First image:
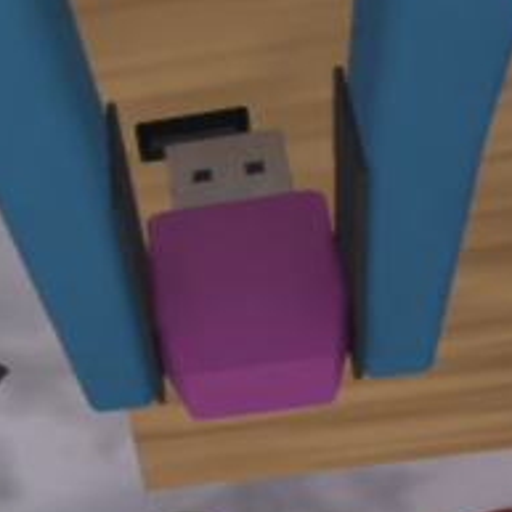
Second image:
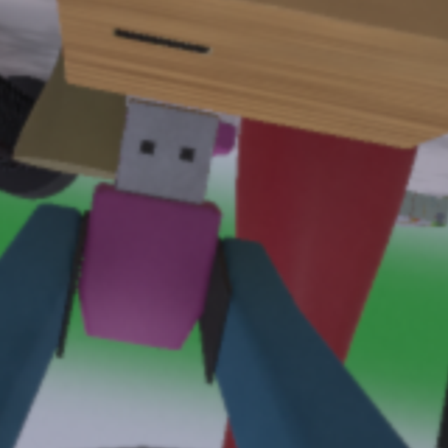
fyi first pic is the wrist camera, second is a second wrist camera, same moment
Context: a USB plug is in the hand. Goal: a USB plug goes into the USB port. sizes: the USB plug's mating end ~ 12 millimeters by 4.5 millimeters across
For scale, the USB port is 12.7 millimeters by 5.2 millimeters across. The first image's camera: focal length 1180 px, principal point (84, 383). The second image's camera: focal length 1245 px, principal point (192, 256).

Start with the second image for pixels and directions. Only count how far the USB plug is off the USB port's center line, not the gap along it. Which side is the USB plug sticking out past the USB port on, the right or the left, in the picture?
right
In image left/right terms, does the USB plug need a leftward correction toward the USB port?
Yes
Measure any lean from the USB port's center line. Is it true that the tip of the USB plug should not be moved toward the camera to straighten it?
Yes
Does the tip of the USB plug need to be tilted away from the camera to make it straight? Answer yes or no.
yes
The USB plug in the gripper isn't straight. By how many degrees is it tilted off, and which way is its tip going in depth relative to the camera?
11.0°, tip toward the camera
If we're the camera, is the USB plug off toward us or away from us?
toward us
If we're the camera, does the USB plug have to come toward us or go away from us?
away from us
